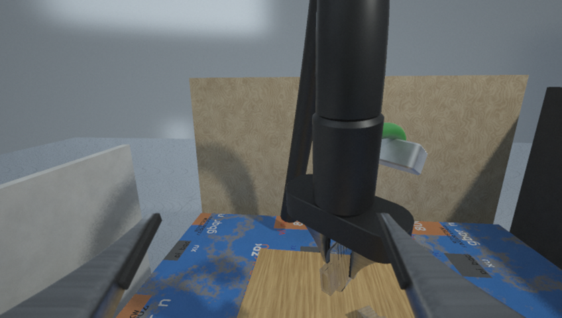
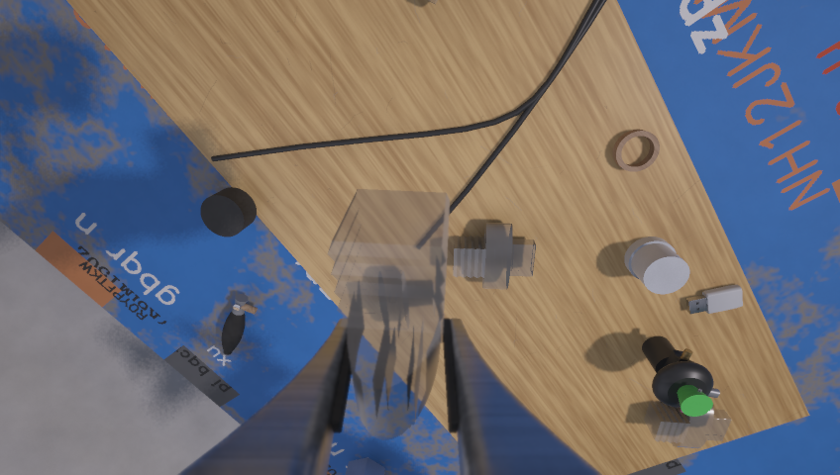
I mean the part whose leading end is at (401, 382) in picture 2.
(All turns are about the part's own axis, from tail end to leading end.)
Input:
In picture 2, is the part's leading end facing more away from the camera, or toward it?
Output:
Away
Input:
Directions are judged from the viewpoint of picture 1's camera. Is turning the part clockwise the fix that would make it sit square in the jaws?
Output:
Yes
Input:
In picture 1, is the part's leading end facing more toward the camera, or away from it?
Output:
Toward
